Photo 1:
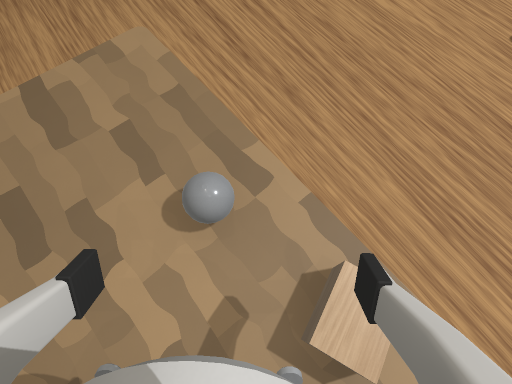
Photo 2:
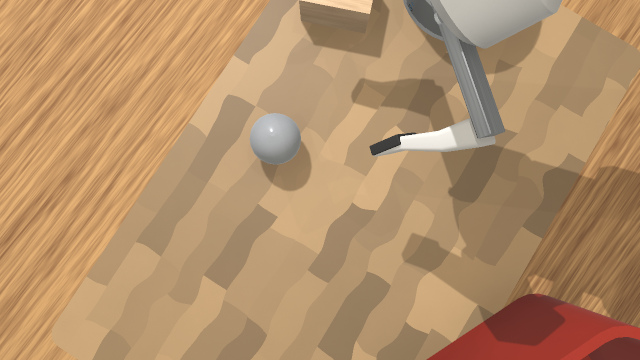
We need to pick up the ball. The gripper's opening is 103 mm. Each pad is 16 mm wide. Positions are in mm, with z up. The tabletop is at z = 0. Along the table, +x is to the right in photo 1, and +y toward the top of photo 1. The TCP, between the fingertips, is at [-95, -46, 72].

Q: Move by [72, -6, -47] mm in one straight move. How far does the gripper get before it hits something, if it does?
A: All the way
